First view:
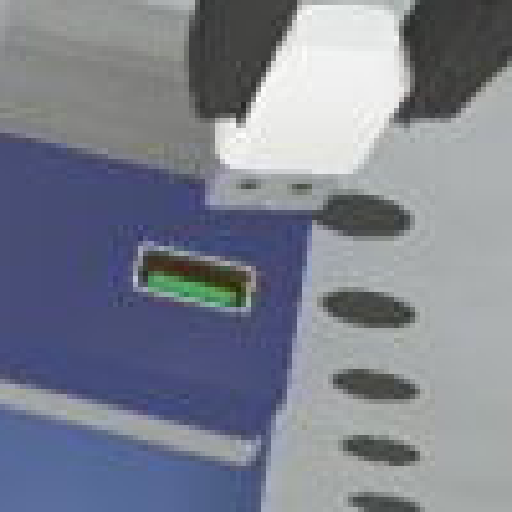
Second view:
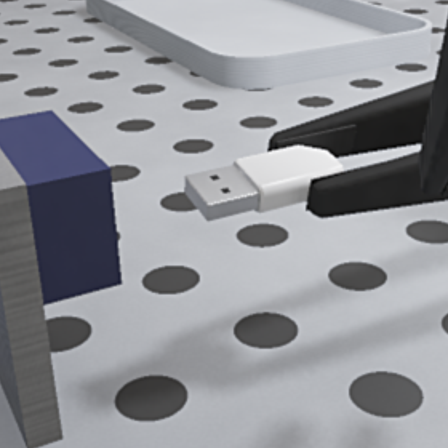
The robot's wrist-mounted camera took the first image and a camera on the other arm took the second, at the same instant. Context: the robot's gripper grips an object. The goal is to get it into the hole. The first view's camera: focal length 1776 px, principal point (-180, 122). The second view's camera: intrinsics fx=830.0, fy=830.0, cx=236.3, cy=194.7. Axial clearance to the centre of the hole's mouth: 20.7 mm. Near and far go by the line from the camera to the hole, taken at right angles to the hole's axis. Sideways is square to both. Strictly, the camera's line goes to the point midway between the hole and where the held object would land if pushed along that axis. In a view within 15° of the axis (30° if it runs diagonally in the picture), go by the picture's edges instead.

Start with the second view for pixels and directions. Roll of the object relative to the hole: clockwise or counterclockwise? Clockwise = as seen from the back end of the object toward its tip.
counterclockwise
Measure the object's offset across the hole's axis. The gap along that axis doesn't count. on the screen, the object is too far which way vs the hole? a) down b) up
a
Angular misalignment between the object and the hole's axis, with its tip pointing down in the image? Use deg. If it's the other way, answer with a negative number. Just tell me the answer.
0
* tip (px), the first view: (261, 189)
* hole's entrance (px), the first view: (193, 278)
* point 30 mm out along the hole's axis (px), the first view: (249, 168)
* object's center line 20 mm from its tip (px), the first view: (307, 103)
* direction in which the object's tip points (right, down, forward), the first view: [0.01, 0.44, 0.90]
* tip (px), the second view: (195, 198)
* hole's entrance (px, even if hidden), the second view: (96, 203)
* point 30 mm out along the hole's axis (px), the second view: (228, 173)
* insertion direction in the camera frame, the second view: [-0.89, 0.21, -0.41]
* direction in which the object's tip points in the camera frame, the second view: [-0.89, 0.21, -0.41]
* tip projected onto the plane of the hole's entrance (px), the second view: (102, 220)
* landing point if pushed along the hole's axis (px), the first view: (222, 263)
